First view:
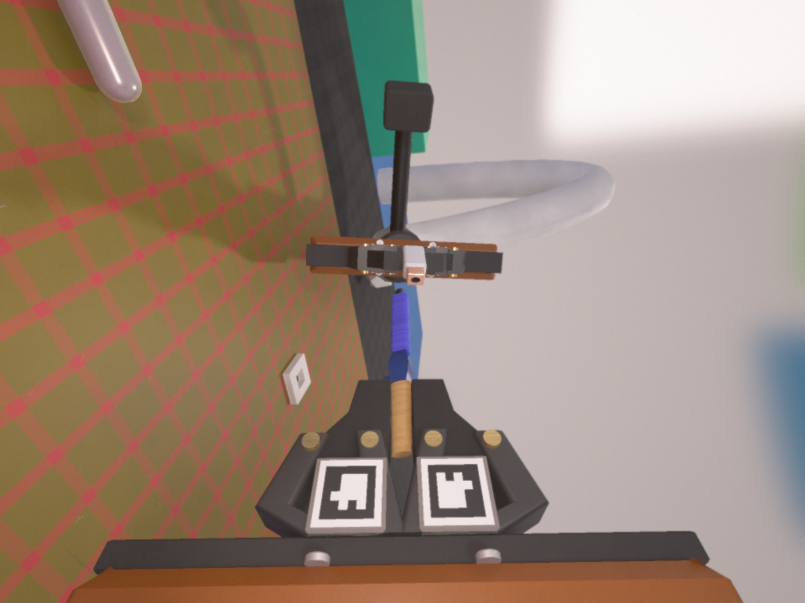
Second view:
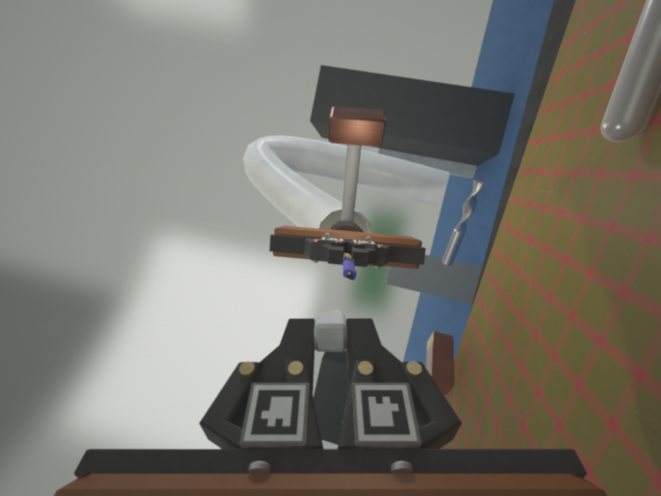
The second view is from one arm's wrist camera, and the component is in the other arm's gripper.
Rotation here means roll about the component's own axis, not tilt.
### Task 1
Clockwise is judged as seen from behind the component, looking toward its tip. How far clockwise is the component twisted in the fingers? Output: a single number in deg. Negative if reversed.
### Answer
-17
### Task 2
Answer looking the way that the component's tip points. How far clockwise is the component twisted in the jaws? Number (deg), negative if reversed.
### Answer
-17
